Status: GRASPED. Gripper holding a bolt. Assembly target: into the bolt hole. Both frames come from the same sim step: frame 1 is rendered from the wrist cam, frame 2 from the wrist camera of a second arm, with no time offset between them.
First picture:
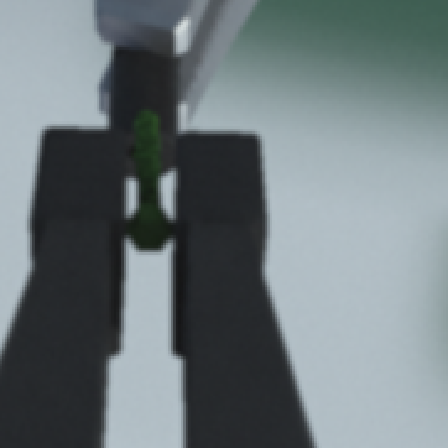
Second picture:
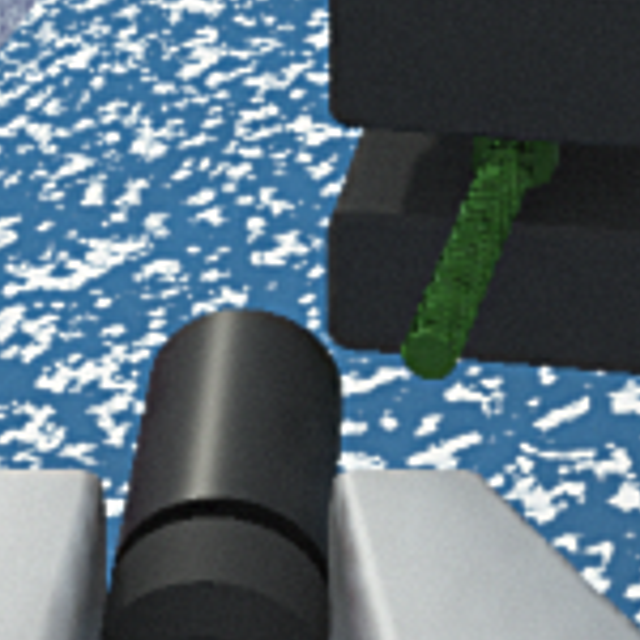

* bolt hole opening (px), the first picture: (142, 156)
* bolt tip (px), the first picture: (146, 120)
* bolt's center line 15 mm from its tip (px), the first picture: (148, 185)
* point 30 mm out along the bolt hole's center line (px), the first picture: (136, 335)
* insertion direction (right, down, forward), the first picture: [-0.04, -0.72, 0.70]
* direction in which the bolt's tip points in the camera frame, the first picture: [-0.09, -0.56, 0.83]
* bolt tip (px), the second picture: (428, 357)
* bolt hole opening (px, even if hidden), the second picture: (246, 389)
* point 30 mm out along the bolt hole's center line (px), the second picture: (279, 132)
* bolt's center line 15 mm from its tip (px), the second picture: (486, 217)
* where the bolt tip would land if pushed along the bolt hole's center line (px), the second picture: (428, 385)
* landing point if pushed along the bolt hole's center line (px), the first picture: (147, 105)

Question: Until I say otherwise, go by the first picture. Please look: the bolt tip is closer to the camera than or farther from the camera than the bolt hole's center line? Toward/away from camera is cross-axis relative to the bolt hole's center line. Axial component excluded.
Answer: closer

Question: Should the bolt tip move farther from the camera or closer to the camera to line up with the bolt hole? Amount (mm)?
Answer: 9.1 mm farther

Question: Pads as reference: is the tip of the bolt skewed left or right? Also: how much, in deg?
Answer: 2° left

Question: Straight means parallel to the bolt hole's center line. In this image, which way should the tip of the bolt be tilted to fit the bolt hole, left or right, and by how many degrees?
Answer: Right, 2 degrees

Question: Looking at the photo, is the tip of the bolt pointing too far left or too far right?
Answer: It's pointing too far left.

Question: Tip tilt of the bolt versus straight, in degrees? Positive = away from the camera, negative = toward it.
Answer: +12°

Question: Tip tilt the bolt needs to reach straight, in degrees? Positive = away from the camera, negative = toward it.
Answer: -12°

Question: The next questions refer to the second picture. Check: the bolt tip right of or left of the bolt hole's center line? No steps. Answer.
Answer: right

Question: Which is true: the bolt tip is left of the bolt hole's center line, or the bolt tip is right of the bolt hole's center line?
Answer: right

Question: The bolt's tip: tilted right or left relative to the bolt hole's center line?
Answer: left

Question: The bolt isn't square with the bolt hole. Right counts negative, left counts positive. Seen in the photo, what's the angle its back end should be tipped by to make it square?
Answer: 12°
